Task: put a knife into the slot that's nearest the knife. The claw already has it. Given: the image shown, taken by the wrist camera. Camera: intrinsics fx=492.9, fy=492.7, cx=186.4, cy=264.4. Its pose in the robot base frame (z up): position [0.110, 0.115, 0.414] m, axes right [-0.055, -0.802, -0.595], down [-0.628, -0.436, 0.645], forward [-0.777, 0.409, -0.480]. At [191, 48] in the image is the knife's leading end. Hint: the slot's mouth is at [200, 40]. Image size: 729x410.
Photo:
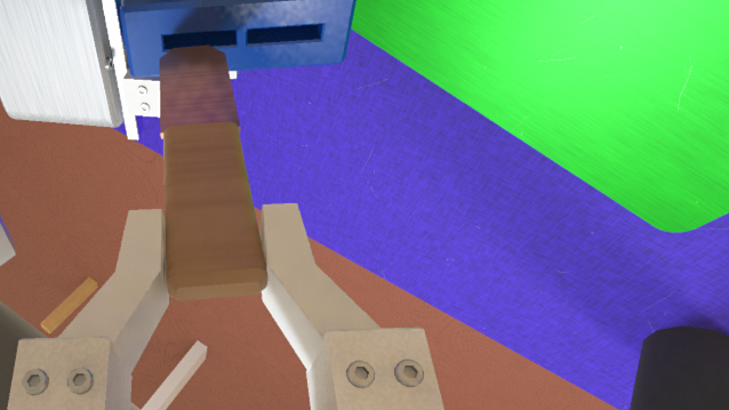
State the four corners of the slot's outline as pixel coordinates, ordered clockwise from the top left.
[162, 35], [237, 30], [237, 45], [164, 50]
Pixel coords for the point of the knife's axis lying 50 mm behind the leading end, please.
[199, 127]
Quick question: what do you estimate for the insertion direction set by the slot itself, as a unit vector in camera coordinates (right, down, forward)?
[-0.01, -0.78, 0.63]
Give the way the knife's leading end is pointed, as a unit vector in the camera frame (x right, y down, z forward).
[-0.04, -0.75, 0.66]
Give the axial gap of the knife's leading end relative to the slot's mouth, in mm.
1.4 mm
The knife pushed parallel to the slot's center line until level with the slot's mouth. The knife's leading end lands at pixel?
[191, 46]
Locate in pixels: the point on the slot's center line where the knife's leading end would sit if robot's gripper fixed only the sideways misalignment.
[200, 42]
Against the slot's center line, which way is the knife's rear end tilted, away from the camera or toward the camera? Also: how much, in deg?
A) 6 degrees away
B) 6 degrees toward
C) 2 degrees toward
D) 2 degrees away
C
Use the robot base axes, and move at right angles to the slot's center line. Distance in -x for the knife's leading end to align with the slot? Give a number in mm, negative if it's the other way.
-1.7
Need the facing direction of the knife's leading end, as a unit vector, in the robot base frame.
[-0.04, 0.63, -0.77]
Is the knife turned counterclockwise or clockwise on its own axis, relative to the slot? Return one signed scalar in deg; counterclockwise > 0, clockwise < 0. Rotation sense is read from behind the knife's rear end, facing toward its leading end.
0
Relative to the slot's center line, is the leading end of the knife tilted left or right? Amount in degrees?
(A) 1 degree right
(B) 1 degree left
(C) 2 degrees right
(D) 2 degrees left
D
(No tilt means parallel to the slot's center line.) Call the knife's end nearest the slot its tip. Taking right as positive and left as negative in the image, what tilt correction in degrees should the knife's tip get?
2°
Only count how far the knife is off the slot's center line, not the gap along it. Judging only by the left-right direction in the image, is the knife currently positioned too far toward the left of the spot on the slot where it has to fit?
Yes
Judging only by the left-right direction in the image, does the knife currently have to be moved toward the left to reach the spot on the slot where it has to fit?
No
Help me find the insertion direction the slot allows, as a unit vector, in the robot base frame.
[0.00, 0.60, -0.80]
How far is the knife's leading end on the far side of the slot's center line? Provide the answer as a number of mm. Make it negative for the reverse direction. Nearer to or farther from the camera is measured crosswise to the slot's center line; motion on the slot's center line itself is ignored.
1.7
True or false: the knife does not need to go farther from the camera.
True
